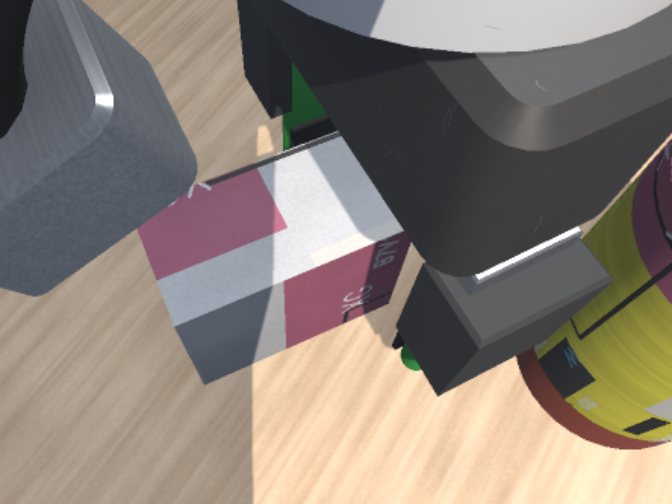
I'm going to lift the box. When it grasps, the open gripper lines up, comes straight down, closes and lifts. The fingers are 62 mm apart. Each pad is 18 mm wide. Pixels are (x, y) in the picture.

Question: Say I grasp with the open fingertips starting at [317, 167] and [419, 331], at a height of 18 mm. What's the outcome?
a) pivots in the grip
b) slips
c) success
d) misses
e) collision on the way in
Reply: c
